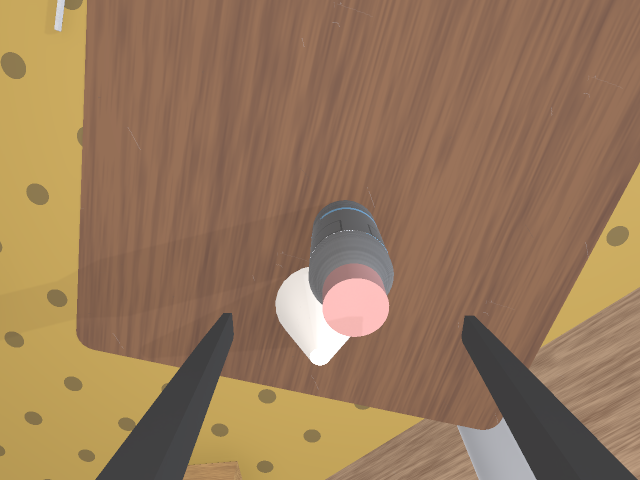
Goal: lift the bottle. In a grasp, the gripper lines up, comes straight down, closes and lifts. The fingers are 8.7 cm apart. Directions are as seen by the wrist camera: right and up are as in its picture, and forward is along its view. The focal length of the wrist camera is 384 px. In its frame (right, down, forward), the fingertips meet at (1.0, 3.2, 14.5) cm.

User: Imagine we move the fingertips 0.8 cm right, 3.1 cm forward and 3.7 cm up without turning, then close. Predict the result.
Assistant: The fingers miss it, and close on air.
